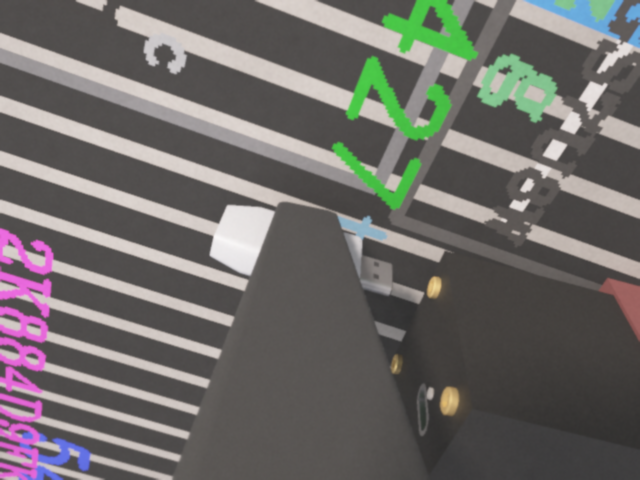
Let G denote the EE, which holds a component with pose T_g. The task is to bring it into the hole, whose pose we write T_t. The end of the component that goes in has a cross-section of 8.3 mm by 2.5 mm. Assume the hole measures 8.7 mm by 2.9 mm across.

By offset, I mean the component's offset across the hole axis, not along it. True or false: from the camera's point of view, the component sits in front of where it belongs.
False
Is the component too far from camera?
Yes
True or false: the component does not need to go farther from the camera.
True
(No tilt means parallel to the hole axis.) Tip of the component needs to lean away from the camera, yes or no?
No
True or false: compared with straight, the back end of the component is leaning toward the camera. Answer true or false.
true
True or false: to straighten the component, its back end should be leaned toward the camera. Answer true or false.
false
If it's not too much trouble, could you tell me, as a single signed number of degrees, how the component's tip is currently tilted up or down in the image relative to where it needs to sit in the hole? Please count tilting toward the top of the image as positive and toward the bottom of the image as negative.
-2°
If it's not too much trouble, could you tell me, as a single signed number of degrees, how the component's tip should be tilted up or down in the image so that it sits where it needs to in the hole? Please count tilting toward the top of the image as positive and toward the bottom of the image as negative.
+2°
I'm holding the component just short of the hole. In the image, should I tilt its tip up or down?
Up
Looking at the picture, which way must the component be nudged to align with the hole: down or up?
Down
